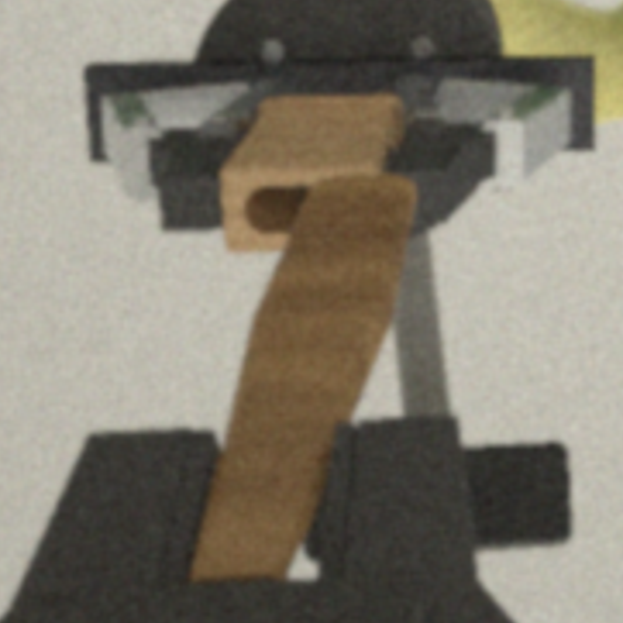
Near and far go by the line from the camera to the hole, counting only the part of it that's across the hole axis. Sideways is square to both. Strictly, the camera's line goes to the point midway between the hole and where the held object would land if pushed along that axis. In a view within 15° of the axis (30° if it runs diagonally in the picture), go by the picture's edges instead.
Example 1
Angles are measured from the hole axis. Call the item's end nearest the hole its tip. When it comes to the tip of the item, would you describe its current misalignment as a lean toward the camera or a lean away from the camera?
Toward

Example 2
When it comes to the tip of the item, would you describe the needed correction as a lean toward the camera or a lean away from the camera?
Away

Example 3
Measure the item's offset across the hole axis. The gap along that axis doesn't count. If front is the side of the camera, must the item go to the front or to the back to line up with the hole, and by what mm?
To the back, 12.6 mm.

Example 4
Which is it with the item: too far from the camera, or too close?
Too close to the camera, 12.6 mm.

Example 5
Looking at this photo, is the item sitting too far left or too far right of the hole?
It's sitting too far right.
